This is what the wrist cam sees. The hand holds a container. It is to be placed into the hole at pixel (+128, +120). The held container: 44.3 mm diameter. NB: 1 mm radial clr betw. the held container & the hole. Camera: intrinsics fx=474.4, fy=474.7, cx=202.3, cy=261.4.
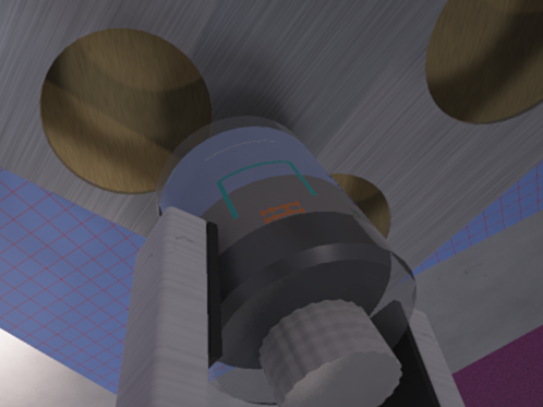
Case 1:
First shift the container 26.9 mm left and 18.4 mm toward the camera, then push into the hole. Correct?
No. Tilt the container's tail end 9 degrees left, pivoting on its leading end. Then make that move, and slide it straight in.
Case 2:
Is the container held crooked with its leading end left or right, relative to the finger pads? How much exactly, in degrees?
left, 9 degrees
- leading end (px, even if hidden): (232, 189)
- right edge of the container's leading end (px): (299, 177)
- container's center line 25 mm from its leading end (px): (260, 242)
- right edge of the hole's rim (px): (212, 113)
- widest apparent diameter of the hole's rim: 176 px
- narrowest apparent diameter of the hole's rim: 162 px
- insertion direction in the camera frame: [-0.08, -0.62, 0.78]
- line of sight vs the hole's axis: 22 degrees
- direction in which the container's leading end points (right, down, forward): [-0.23, -0.63, 0.75]
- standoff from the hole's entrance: 9.8 mm
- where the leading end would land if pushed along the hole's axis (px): (228, 172)
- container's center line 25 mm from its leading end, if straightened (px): (245, 241)
